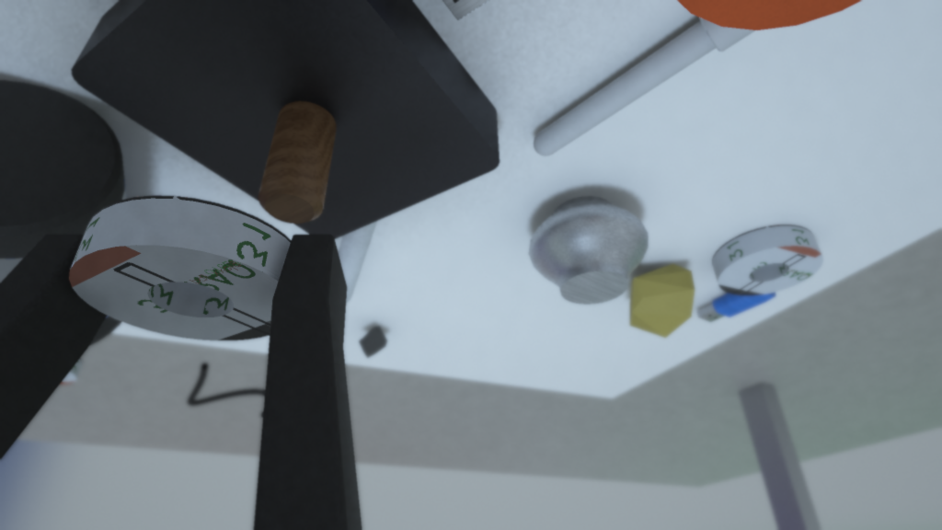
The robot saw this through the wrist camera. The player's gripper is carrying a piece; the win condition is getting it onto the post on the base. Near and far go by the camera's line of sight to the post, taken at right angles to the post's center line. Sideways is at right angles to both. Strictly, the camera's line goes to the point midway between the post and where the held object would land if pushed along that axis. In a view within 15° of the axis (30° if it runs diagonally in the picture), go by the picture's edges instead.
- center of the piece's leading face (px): x=203, y=255
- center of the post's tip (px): x=289, y=209
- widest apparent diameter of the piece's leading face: 220 px
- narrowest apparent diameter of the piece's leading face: 97 px
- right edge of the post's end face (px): x=313, y=215
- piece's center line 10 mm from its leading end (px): x=194, y=292
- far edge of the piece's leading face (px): x=198, y=296
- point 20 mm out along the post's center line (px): x=276, y=273
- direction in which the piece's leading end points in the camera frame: [-0.03, -0.86, 0.51]
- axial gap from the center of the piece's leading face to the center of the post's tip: 18.0 mm
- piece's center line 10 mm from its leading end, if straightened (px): x=192, y=291
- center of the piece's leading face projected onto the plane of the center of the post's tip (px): x=221, y=196
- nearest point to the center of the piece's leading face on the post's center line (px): x=277, y=266

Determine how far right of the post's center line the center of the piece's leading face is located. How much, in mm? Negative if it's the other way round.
-16.8

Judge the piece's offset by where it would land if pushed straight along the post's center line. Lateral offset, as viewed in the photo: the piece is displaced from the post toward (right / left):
Left

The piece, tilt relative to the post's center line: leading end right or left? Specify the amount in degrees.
left, 1.5°

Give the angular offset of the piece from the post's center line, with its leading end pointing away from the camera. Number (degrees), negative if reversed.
-0.8
